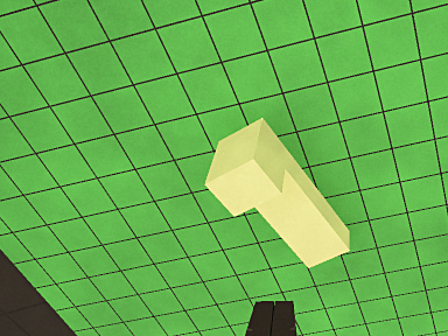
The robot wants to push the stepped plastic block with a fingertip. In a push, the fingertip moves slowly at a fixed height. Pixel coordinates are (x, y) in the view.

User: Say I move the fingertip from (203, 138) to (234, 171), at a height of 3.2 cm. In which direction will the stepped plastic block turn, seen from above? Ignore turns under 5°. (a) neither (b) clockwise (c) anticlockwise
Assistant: a
